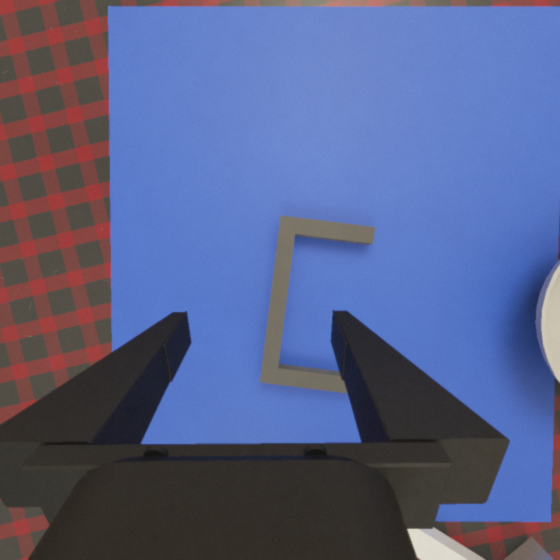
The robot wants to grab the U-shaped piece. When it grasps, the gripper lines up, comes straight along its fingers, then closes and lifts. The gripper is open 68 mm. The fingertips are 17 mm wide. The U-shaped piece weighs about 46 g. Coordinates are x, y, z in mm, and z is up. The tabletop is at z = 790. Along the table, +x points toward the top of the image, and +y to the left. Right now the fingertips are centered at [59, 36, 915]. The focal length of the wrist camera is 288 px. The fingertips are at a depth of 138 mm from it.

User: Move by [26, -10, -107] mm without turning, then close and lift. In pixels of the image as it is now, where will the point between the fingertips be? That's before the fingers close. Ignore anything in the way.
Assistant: [281, 272]

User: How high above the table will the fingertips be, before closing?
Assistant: 17 mm

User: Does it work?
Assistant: No.
